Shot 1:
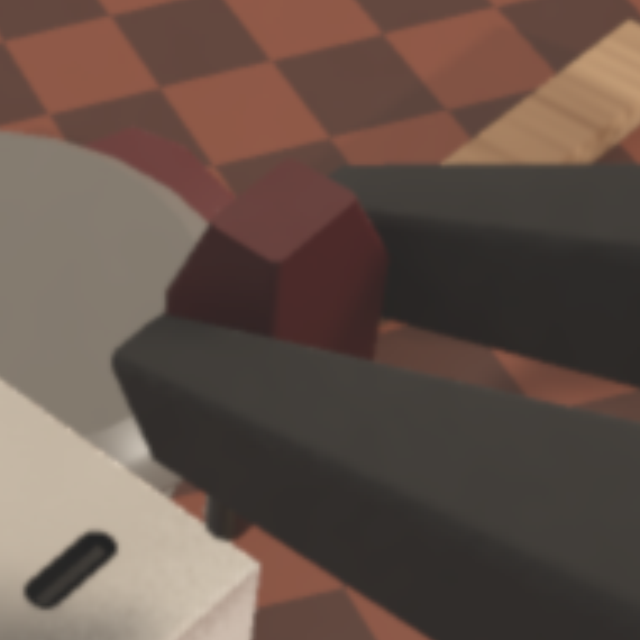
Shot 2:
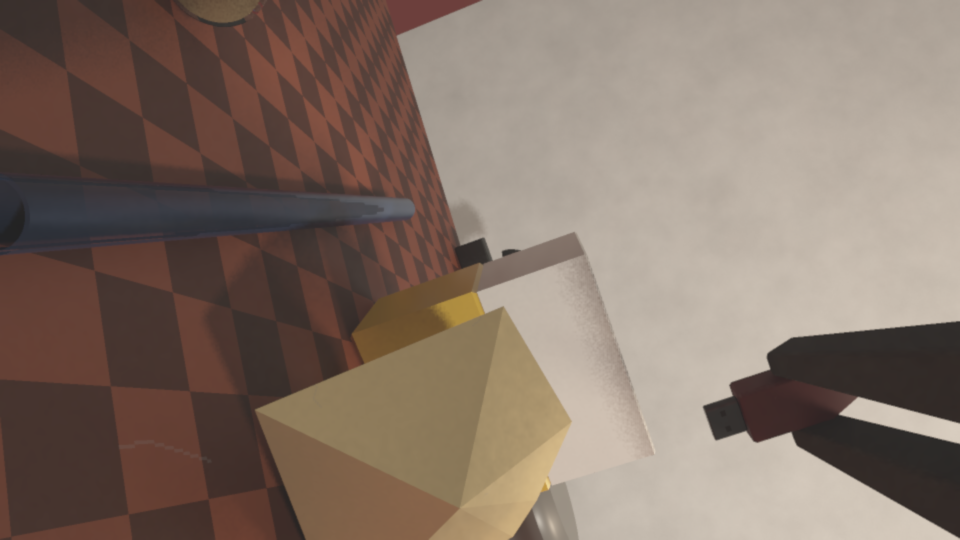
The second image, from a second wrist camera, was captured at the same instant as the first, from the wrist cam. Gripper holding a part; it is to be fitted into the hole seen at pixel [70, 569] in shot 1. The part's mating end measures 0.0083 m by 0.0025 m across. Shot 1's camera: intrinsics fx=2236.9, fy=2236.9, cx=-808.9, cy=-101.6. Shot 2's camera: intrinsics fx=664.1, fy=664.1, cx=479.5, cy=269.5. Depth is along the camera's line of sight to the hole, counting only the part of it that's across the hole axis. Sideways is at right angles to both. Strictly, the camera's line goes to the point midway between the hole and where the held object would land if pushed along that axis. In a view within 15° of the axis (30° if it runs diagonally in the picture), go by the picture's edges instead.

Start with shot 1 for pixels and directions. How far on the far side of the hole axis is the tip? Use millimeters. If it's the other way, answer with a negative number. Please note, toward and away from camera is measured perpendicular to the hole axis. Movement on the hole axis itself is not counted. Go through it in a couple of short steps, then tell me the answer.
Shot 1: tip at [253, 502], hole at [70, 569]
Shot 2: tip at [708, 423], hole at [636, 398]
Let g be the gap along the axis, d the offset away from shot 1's camera, and s the offset to the right in shot 1
s ≈ 11.2 mm
In shot 1 it looks 6.0 mm out along the axis: 0.56 g + 0.82 d - 0.05 s = 6.0
In shot 2 it looks 12.5 mm out along the axis: 1.0 g - 0.02 d + 0.01 s = 12.5
Solving: g = 12.4 mm, d = -0.5 mm
=> -0.5

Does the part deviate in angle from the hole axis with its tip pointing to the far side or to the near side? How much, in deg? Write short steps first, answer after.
If it were straight, the part would be seen about 37° from end-on
It's seen about 35° from end-on
Its tail end leans 37 - 35 = 2° to the near side, so its tip points to the far side
=> far side, 2°

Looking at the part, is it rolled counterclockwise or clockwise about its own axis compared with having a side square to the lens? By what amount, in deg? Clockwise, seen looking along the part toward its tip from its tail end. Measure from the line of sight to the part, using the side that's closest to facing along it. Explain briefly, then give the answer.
Across its tip, its midline runs from [236, 490] to [269, 513]
Square to the camera, that would run from [232, 498] to [273, 506]
So it's rolled about 33° clockwise
=> clockwise, 33°

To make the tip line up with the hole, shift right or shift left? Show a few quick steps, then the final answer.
Tip at [253, 502], hole at [70, 569]
Gap along the axis ≈ 12.4 mm
Pushed straight in, it lands at [240, 607]
Its miss has a component of 172.7 px right
Scale that way ≈ 15.45 px/mm
Offset = 172.7 / 15.45 = 11.2 mm
=> left
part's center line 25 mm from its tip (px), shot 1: [278, 257]
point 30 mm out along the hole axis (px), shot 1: [81, 297]
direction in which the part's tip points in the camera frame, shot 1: [0.23, 0.75, 0.62]
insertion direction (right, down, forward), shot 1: [0.22, 0.77, 0.61]
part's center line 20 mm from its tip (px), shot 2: [802, 393]
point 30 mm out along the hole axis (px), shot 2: [767, 356]
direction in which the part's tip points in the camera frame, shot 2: [-0.93, 0.35, 0.14]
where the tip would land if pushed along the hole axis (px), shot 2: [652, 440]

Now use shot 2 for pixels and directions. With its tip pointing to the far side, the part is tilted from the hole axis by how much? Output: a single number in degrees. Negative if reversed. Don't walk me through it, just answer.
1
